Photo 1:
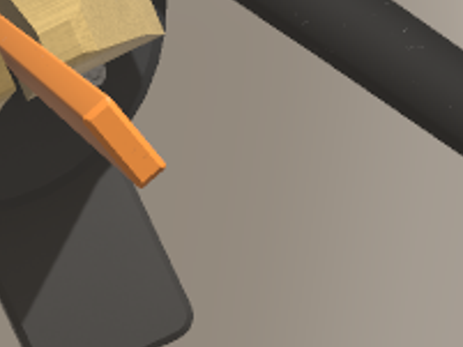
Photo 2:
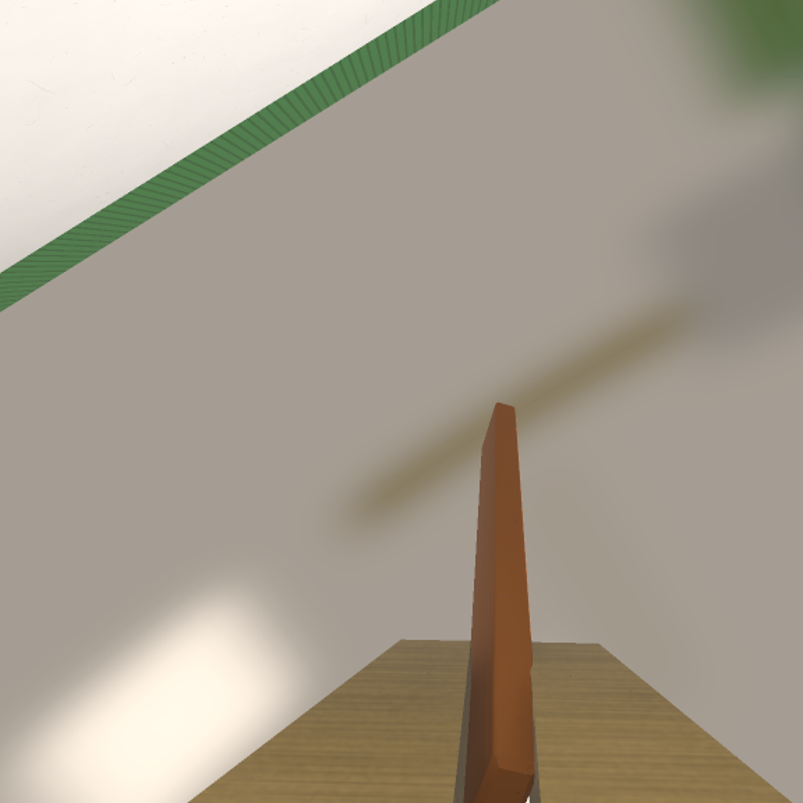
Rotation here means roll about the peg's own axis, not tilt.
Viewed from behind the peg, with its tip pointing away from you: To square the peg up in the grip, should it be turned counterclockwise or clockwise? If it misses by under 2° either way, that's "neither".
counterclockwise
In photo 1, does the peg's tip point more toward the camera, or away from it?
toward
